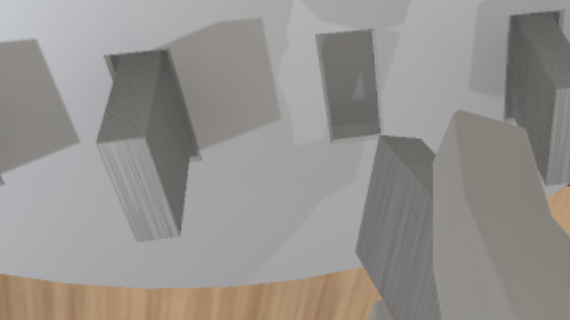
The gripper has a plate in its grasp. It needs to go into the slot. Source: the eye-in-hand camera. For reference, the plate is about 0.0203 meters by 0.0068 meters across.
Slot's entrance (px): [352, 89]
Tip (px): [386, 195]
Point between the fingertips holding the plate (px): [434, 246]
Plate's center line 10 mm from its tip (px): [408, 224]
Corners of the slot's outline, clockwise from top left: [319, 37], [372, 32], [381, 136], [334, 141]
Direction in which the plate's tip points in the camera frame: [-0.40, -0.42, 0.81]
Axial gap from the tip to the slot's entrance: 28.0 mm
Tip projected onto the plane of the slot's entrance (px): [367, 99]
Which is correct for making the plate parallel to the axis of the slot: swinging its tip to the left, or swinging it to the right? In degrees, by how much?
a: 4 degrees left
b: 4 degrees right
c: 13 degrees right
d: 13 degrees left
c
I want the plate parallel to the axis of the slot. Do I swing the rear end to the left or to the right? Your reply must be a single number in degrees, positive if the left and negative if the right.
13
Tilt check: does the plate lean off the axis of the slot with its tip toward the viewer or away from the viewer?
Away
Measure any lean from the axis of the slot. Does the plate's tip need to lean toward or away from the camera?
It needs to lean toward the camera.
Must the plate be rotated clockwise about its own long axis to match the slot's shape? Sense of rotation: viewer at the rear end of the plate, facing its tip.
No
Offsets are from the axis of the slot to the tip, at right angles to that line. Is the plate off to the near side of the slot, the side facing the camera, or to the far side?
far
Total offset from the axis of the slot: 3.6 mm
